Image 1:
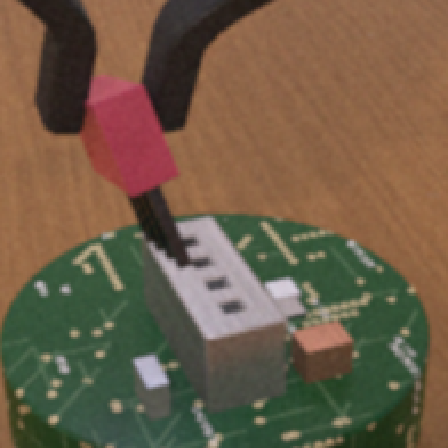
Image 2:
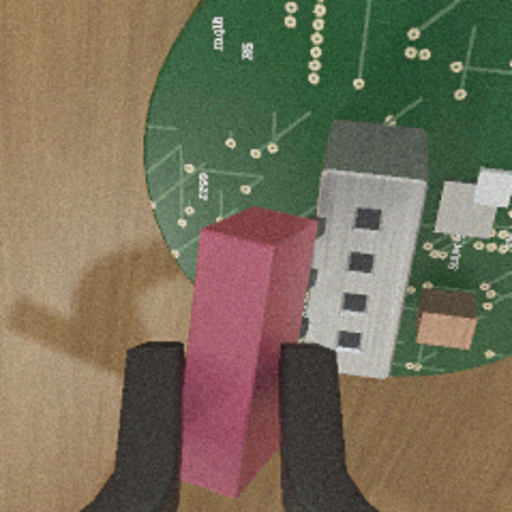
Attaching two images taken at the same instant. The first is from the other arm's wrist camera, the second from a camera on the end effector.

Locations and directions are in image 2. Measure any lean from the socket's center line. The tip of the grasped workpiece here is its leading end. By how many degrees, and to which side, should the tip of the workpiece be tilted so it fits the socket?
14.6° to the left
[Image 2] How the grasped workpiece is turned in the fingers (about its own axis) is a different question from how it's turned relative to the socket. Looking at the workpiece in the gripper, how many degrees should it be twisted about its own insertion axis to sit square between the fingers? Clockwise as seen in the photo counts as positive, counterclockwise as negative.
-7.3°
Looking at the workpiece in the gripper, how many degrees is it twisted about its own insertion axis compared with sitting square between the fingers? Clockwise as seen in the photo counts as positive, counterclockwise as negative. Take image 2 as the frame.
7.3°
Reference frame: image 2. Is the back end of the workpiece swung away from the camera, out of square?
No
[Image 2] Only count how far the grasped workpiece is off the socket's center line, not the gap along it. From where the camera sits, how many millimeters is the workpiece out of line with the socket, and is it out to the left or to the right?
7.8 mm, to the left
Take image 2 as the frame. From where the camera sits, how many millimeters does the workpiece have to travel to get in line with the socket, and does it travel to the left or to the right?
7.8 mm, to the right
